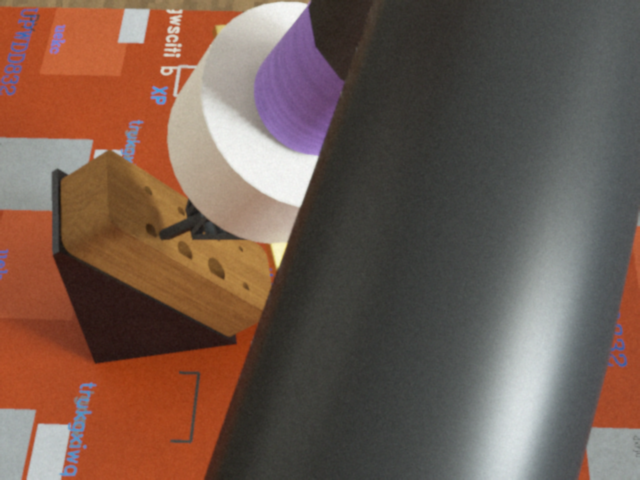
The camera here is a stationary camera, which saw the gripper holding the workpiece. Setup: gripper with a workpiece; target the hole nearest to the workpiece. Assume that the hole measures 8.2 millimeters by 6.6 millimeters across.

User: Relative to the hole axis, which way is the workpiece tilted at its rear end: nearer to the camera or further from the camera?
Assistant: nearer
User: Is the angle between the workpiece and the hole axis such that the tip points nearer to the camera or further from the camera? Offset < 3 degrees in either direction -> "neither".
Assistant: further
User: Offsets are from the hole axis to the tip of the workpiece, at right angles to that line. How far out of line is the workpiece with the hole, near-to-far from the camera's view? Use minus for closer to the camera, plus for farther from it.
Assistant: +6.0 mm
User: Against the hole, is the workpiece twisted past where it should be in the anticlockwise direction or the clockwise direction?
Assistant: anticlockwise
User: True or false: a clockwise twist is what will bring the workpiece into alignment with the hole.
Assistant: True
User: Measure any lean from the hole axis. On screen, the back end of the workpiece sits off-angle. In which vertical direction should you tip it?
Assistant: Up
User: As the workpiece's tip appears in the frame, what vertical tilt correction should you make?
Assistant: Tip tilted down
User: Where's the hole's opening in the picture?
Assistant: [151, 231]
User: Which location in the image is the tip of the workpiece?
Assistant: [164, 236]
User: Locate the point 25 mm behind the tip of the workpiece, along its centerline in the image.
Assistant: [197, 221]
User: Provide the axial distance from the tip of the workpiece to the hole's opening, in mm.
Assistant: 1.5 mm
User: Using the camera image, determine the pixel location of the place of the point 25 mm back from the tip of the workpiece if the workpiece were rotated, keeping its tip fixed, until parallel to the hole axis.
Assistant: [203, 213]
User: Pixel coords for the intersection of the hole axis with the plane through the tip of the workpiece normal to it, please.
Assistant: [153, 229]
